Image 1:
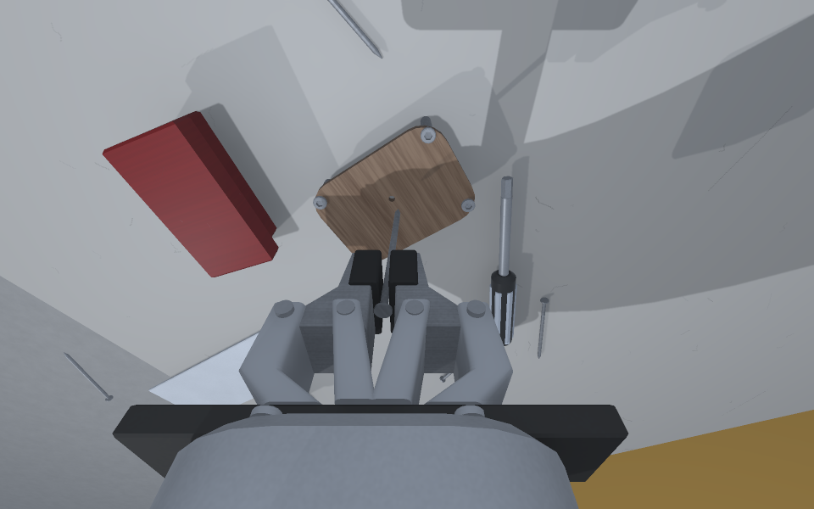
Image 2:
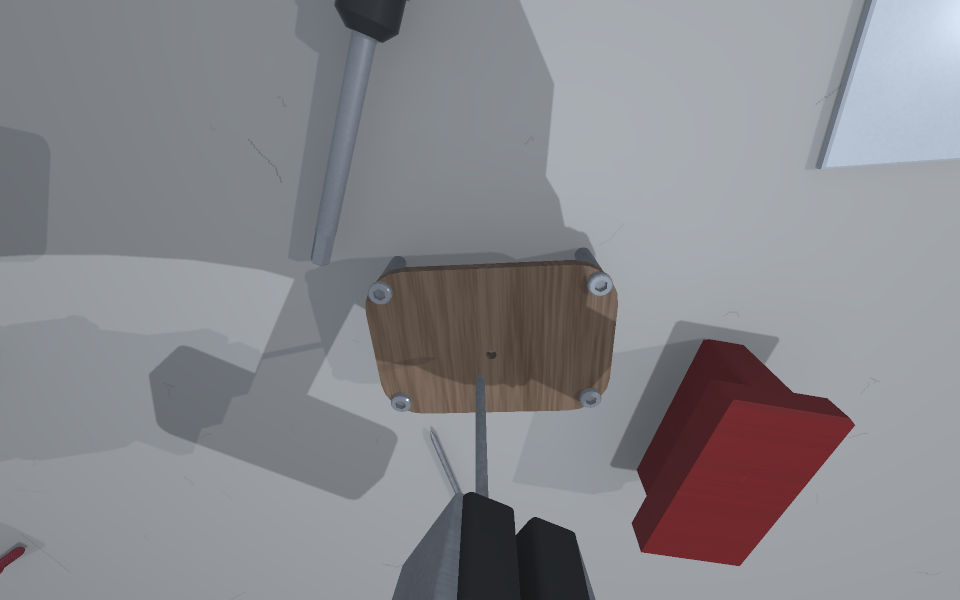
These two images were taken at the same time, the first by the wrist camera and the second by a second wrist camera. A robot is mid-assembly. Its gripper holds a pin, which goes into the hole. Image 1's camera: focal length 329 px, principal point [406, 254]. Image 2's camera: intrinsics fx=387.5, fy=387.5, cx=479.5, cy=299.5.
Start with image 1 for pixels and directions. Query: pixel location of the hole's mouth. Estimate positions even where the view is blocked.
[391, 198]
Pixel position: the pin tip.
[398, 209]
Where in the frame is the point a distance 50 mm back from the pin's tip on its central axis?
[387, 283]
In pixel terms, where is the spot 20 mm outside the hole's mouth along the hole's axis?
[390, 219]
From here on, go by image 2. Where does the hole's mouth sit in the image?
[491, 354]
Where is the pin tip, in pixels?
[480, 373]
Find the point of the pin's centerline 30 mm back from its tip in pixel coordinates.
[481, 469]
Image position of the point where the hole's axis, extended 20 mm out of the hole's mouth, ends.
[490, 401]
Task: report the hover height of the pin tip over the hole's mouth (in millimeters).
10.8 mm
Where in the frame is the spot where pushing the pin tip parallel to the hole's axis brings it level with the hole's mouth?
[481, 350]
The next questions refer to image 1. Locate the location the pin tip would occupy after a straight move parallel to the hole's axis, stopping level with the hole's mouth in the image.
[398, 198]
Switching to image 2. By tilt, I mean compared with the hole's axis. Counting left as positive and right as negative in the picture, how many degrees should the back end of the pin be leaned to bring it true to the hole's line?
2.5°
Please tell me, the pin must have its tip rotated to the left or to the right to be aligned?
To the right.
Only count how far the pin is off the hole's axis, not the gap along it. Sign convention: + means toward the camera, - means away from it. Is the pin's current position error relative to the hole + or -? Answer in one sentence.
The error is +.
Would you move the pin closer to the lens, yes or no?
No
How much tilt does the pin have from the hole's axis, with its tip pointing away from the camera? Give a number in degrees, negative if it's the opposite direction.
-1.3
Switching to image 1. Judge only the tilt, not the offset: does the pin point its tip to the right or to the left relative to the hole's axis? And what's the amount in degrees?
Right, 2.8°
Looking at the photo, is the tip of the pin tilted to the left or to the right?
To the right.
